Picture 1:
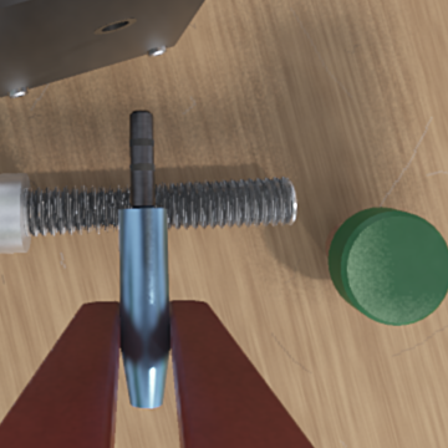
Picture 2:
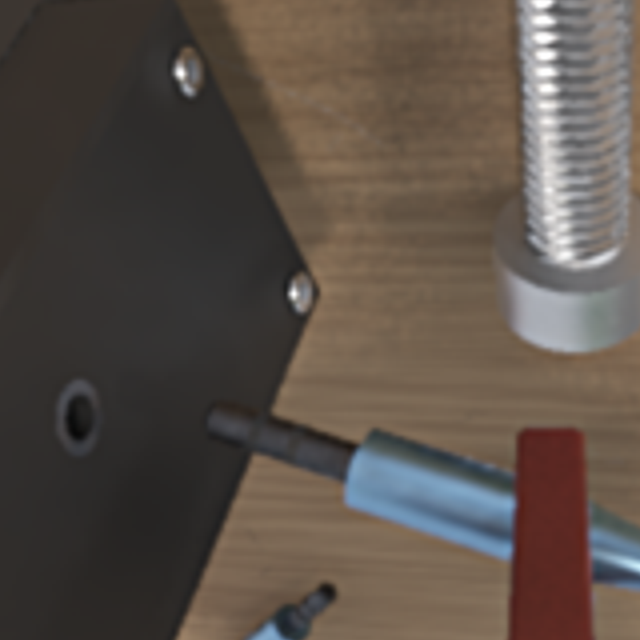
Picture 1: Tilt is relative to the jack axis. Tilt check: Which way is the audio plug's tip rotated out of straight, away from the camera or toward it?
The tip is rotated 11° away from the camera.

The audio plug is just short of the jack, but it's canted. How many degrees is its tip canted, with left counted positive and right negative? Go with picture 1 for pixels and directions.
-15°
